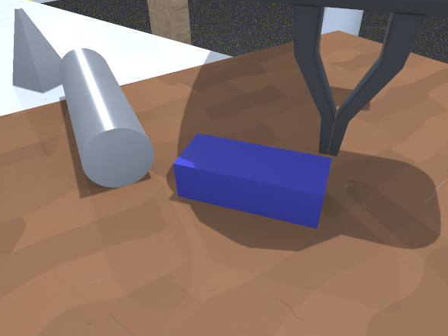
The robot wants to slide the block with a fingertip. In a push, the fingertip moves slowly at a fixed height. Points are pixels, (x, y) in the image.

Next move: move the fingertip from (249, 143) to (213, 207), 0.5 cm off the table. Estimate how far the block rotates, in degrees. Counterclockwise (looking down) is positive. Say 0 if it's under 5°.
51

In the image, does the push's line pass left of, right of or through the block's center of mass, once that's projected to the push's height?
Left of it

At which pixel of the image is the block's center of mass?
(253, 177)

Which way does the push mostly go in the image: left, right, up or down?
down
